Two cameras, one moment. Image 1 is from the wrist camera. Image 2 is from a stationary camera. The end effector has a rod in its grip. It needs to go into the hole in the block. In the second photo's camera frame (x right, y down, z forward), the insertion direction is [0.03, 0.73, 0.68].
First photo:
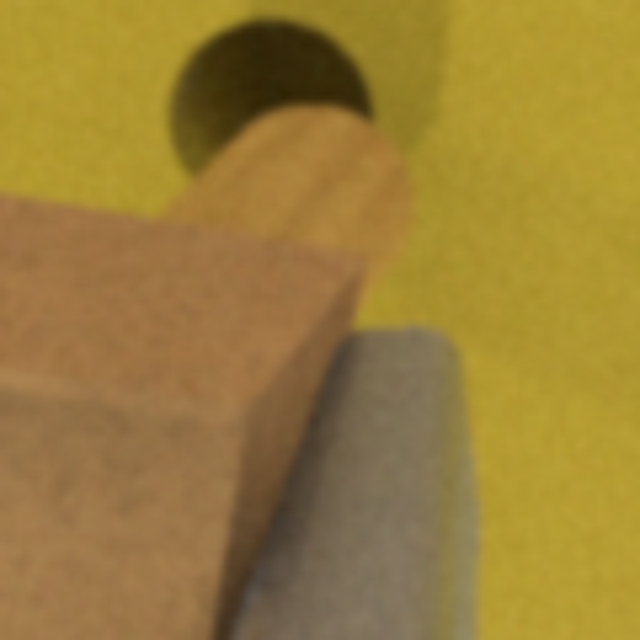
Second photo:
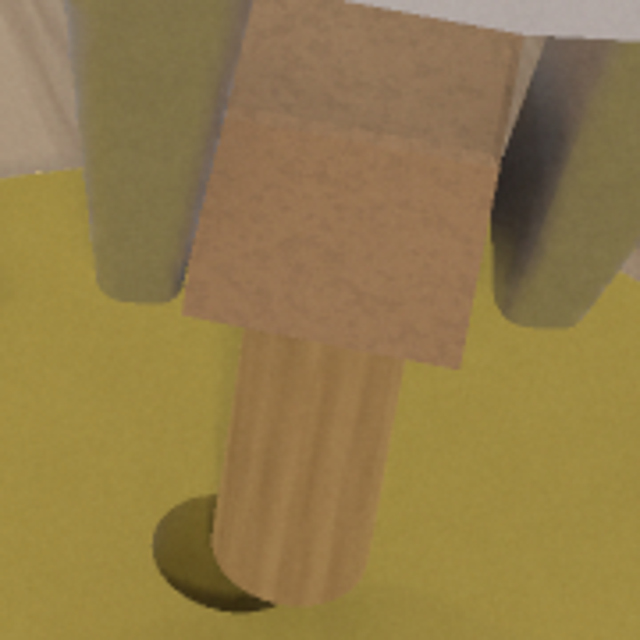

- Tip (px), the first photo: (312, 203)
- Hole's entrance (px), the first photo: (270, 117)
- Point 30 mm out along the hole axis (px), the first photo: (61, 341)
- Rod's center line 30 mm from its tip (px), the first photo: (94, 458)
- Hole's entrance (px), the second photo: (230, 552)
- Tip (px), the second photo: (290, 547)
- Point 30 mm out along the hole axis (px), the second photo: (293, 205)
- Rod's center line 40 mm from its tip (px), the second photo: (371, 62)
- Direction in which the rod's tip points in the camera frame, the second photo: [0.05, 0.73, 0.68]
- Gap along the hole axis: 4.2 mm
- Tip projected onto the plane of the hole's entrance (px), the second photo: (281, 593)
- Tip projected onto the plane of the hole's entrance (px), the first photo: (335, 175)
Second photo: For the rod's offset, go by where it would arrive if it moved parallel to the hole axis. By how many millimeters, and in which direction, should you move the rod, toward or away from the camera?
2.4 mm away from the camera
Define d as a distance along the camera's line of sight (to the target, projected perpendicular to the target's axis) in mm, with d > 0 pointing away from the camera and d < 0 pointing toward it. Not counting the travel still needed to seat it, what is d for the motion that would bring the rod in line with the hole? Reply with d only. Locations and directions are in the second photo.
2.4
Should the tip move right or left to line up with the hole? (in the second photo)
Left
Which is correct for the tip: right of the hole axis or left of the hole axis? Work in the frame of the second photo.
Right
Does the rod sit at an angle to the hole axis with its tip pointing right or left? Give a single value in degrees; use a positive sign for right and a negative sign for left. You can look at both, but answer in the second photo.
0.9
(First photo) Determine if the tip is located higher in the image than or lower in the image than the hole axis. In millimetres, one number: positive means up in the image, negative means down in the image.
-2.9
